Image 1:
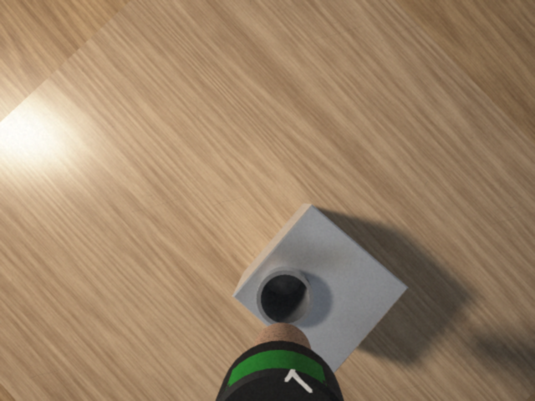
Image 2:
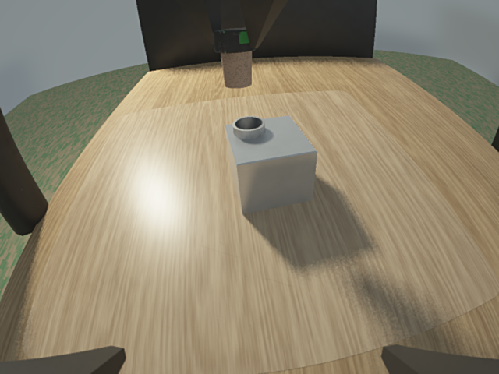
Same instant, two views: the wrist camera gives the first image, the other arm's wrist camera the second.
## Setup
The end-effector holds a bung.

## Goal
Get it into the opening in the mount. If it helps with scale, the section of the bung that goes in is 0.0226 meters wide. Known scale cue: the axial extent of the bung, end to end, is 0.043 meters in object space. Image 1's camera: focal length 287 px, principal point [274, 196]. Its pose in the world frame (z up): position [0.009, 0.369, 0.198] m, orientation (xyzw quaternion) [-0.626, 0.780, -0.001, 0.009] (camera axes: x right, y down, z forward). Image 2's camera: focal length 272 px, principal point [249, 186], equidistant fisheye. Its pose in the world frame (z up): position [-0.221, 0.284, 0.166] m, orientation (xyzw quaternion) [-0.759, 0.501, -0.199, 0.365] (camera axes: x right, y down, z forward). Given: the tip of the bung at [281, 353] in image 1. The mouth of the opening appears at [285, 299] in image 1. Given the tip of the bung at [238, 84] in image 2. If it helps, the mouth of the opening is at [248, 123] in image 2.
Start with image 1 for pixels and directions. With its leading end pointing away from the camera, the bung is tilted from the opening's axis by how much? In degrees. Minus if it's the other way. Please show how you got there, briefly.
If it were straight, the bung would be seen about 28° from end-on
It's seen about 24° from end-on
Its tail end leans 28 - 24 = 4° toward the camera, so its leading end points away from the camera
Answer: 4

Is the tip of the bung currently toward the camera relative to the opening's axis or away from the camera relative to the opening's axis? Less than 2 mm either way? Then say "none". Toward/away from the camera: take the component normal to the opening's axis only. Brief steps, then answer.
Image 1: leading end at [281, 353], opening at [285, 299]
Image 2: leading end at [238, 84], opening at [248, 123]
Let g be the gap along the axis, d the offset away from image 1's camera, and s the offset to the right in image 1
s ≈ -2.3 mm
In image 1 it looks 17.9 mm out along the axis: 0.32 g + 0.95 d + 0.02 s = 17.9
In image 2 it looks 30.4 mm out along the axis: 0.89 g - 0.37 d - 0.28 s = 30.4
Solving: g = 36.2 mm, d = 6.7 mm
Answer: Away
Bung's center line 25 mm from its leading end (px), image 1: [280, 396]
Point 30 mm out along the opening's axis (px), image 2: [246, 89]
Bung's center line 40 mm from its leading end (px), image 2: [234, 33]
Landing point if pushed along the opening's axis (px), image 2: [241, 125]
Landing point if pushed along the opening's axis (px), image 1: [280, 312]
